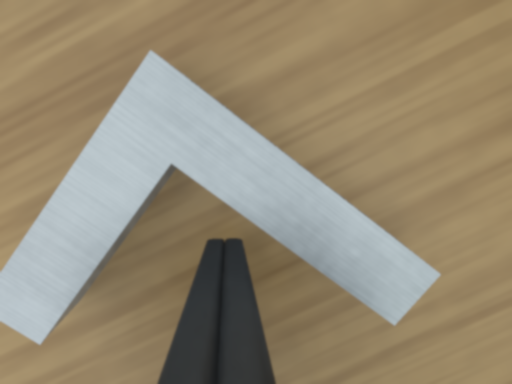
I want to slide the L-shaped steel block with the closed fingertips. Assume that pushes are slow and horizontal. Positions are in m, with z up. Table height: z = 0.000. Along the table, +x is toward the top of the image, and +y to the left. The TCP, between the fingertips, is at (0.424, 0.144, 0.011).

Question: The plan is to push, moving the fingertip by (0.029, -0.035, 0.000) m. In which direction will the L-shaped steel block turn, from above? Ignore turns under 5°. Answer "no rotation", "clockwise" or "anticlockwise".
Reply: anticlockwise
